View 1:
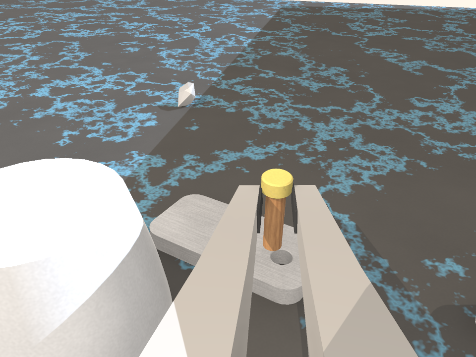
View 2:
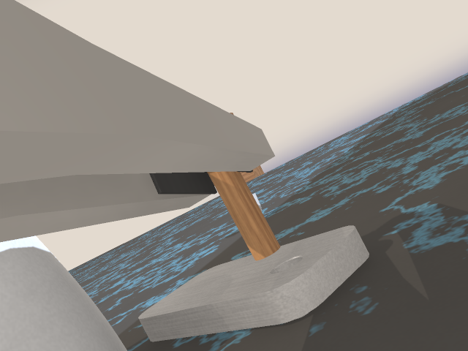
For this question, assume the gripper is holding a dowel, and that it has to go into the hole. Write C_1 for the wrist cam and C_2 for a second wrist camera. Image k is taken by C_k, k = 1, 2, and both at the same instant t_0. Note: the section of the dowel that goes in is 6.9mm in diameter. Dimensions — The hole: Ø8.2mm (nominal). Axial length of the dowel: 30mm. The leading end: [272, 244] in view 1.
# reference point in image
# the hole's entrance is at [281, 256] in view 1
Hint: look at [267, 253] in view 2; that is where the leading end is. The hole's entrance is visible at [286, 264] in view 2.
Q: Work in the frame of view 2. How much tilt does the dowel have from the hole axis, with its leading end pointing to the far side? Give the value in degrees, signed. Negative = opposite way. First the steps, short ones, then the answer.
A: If it were straight, the dowel would be seen about 80° from end-on
It's seen about 77° from end-on
Its back end leans 80 - 77 = 3° to the near side, so its leading end points to the far side
=> +3
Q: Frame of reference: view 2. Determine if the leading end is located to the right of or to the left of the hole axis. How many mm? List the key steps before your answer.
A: Leading end at [267, 253], hole at [286, 264]
Gap along the axis ≈ 3.9 mm
Pushed straight in, it lands at [275, 267]
Its miss has a component of 11.4 px left
Scale that way ≈ 4.21 px/mm
Offset = 11.4 / 4.21 = 2.7 mm
=> 2.7 mm left
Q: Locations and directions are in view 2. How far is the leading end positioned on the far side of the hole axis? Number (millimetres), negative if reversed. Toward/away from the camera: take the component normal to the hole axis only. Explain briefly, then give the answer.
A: View 2: leading end at [267, 253], hole at [286, 264]
View 1: leading end at [272, 244], hole at [281, 256]
Let g be the gap along the axis, d the offset away from view 2's camera, and s the offset to the right in view 2
s ≈ -2.7 mm
In view 2 it looks 4.5 mm out along the axis: 0.98 g + 0.21 d = 4.5
In view 1 it looks 4.1 mm out along the axis: 0.74 g + 0.61 d + 0.29 s = 4.1
Solving: g = 3.9 mm, d = 3.3 mm
=> +3.3
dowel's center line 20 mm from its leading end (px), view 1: [275, 201]
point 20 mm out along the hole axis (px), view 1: [285, 213]
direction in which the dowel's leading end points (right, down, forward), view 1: [-0.01, 0.83, 0.56]
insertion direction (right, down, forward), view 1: [-0.01, 0.85, 0.52]
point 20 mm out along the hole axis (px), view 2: [247, 189]
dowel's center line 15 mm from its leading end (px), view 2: [237, 198]
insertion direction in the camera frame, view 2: [0.46, 0.89, 0.01]
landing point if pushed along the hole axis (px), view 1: [271, 252]
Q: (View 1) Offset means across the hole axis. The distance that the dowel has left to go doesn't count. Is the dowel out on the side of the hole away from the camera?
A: Yes
